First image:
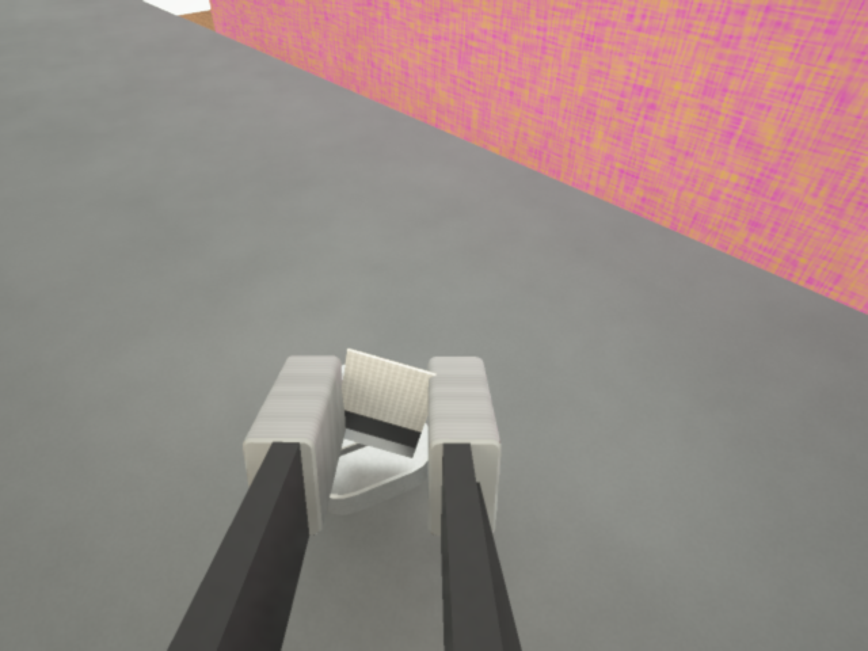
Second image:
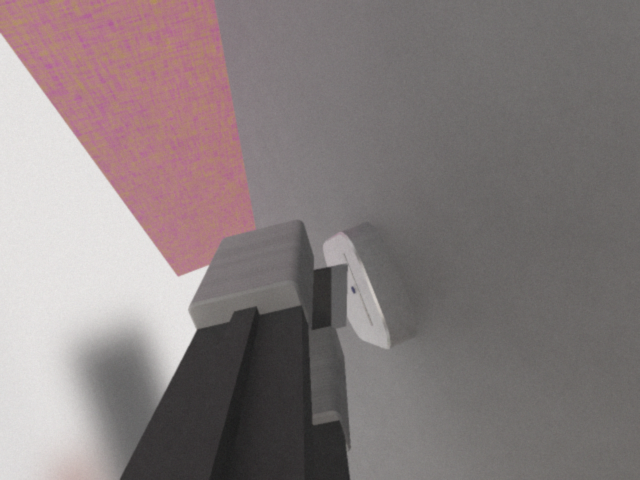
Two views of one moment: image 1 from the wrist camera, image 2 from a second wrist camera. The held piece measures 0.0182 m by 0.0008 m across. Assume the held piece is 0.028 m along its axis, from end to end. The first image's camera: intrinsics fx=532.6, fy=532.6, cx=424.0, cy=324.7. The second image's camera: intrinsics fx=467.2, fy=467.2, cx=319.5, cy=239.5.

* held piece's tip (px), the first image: [373, 445]
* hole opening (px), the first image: [367, 442]
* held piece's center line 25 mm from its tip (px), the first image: [392, 372]
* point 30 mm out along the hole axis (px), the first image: [357, 351]
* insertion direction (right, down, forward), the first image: [-0.01, 0.74, 0.68]
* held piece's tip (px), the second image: [346, 295]
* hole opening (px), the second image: [357, 289]
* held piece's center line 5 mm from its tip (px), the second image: [327, 300]
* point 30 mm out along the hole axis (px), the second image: [244, 336]
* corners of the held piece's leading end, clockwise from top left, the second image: [346, 263], [347, 264], [346, 326], [345, 324]
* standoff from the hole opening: 4.2 mm
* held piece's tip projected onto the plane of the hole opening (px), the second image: [362, 289]
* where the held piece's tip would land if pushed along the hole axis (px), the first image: [374, 456]

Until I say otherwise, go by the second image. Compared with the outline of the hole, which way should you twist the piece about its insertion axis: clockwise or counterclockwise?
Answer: Twist it counterclockwise.

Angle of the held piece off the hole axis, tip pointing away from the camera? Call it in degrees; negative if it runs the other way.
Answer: 7

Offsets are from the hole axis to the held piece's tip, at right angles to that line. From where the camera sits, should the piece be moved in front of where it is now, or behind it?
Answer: behind

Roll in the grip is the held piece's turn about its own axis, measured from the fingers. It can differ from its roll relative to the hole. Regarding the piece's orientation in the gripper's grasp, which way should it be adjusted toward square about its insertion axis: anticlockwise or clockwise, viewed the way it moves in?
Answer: Anticlockwise

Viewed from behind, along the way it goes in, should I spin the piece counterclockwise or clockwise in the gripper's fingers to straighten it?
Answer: counterclockwise

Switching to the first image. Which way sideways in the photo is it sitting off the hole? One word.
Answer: right

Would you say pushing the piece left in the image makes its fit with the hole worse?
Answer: No

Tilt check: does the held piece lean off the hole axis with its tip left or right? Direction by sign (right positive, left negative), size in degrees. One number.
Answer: -11

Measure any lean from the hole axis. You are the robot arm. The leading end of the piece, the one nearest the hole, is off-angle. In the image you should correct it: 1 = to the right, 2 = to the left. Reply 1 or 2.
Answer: 1
